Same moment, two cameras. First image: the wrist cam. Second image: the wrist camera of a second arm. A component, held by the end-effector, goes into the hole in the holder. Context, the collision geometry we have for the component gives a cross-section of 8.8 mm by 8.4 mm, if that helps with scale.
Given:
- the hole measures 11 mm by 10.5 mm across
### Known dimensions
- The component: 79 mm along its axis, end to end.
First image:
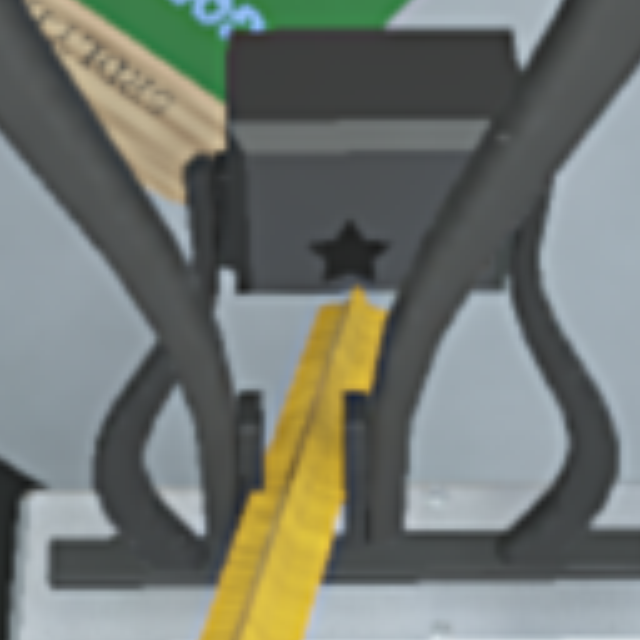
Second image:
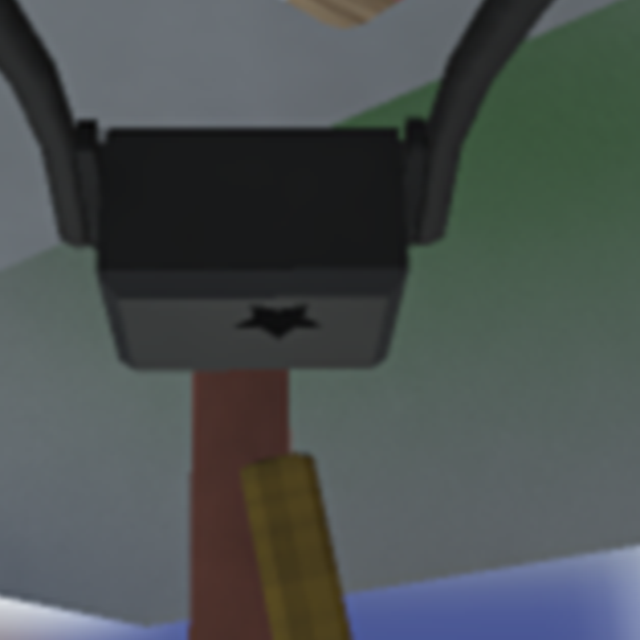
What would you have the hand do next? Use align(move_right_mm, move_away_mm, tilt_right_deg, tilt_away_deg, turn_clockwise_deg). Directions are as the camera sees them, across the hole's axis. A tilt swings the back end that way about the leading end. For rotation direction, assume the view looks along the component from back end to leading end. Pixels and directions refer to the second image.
align(0.5, -3.9, -11, -13, 0)
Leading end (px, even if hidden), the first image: x=357, y=316
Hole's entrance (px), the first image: x=349, y=255
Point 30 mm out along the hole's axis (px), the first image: x=358, y=432
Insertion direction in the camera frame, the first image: [-0.03, -0.79, 0.61]
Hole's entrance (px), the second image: x=278, y=320
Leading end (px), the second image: x=276, y=457
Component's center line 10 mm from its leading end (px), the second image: x=294, y=545
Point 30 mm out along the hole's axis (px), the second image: x=283, y=579
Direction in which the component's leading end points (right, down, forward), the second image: [-0.20, -0.95, 0.24]
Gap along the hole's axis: 15.4 mm
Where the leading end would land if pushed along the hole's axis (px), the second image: x=274, y=333
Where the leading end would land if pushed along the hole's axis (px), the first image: x=353, y=230
